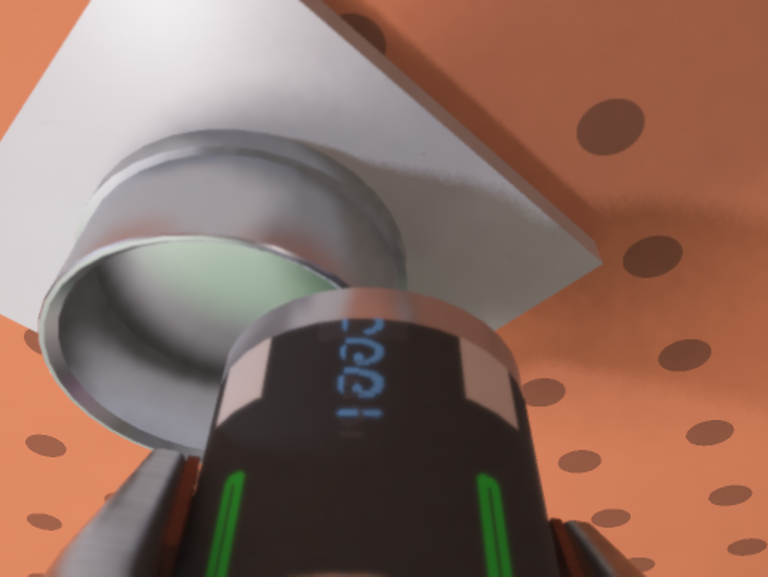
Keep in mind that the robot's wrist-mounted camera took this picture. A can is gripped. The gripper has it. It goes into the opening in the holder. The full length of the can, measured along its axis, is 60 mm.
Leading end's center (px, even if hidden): (371, 384)
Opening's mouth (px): (220, 371)
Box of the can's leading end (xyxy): [237, 288, 507, 458]
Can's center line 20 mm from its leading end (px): (368, 478)
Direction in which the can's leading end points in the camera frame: [0.05, -0.62, 0.78]
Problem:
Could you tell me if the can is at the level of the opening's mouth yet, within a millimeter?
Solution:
No
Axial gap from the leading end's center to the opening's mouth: 3 mm
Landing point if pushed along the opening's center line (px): (371, 370)
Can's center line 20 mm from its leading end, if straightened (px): (368, 478)
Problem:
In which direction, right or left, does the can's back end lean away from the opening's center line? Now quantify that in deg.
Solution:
0 degrees
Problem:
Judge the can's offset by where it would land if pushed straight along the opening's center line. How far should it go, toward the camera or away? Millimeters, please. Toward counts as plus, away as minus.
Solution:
-7 mm
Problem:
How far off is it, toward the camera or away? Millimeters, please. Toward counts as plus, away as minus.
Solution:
+7 mm
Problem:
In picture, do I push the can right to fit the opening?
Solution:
No
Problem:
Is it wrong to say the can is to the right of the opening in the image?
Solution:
No
